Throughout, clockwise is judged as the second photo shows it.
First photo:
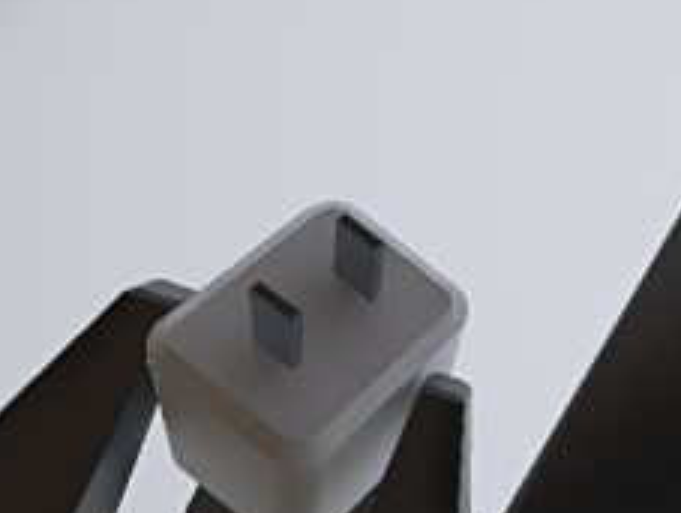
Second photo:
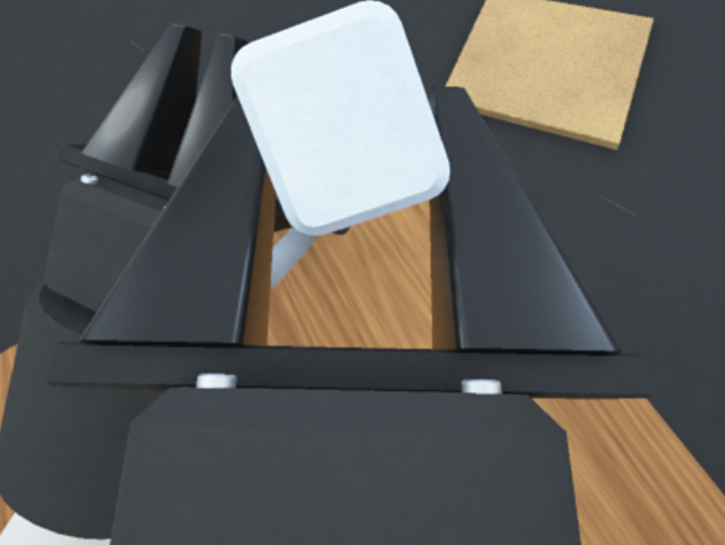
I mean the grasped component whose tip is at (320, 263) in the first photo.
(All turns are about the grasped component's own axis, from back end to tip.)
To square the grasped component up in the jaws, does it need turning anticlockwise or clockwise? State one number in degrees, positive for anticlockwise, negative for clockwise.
-21
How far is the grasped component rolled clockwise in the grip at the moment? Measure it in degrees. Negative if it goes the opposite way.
-21
